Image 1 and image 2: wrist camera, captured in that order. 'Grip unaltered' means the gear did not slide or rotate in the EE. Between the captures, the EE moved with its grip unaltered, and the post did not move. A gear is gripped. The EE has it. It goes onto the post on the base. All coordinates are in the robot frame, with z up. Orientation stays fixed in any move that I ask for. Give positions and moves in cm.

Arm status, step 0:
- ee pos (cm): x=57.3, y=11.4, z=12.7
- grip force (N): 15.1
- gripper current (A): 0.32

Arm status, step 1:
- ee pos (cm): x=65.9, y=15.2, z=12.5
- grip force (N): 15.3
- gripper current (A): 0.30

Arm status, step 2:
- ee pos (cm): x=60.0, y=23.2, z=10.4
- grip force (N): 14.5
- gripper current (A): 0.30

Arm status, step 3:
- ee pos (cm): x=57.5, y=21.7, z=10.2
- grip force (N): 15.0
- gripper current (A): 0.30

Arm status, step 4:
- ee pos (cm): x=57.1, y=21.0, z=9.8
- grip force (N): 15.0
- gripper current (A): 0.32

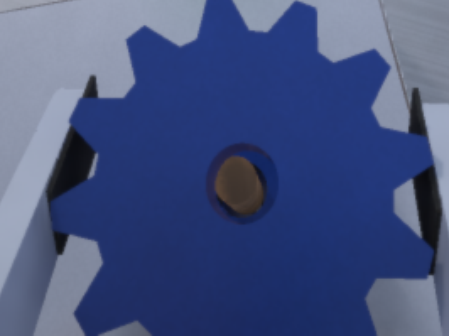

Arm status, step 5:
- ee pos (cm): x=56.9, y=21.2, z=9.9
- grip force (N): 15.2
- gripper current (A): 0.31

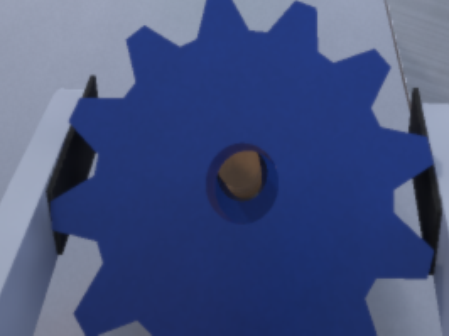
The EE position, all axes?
x=56.9, y=21.2, z=9.9
